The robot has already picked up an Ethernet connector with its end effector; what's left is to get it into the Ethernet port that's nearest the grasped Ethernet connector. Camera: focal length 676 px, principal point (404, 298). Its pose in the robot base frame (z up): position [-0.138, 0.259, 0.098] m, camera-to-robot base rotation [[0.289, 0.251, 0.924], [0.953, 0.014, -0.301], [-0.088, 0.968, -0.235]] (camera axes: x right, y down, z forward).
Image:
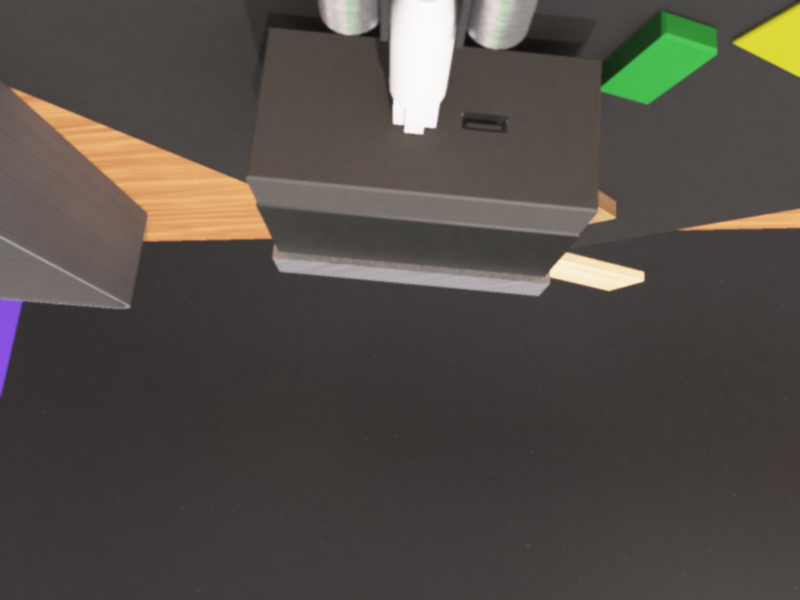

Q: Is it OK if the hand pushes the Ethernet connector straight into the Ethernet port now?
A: Yes. It's lined up and straight, so push it straight in.
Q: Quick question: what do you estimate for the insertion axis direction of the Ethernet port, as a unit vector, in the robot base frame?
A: [0.95, -0.32, 0.00]
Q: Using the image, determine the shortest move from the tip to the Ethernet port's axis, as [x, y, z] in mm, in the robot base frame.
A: [0.0, -0.1, 0.0]
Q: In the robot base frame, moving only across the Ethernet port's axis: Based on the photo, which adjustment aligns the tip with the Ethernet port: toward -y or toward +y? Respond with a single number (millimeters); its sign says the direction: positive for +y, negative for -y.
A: -0.1
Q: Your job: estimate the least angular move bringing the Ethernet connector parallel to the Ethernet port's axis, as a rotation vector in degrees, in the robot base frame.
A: [0, 0, 0]
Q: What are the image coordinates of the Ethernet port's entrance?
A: (414, 115)
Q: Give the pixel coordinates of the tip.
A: (415, 115)
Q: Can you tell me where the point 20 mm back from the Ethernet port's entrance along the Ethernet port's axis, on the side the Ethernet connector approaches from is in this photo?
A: (418, 75)
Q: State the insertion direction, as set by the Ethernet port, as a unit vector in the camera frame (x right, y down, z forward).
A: [-0.03, 0.23, 0.97]
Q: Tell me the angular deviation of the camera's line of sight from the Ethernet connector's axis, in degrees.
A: 29
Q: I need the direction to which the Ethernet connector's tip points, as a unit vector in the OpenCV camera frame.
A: [-0.03, 0.23, 0.97]
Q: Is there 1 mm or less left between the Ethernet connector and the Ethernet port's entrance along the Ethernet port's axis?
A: Yes
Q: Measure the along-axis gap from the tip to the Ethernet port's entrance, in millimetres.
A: 0.2
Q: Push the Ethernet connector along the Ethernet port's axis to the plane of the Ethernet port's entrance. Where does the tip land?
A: (415, 115)
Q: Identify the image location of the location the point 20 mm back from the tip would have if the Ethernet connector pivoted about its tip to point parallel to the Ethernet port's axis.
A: (419, 75)
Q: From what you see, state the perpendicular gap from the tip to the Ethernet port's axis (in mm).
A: 0.1
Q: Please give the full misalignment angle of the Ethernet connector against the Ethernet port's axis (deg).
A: 0
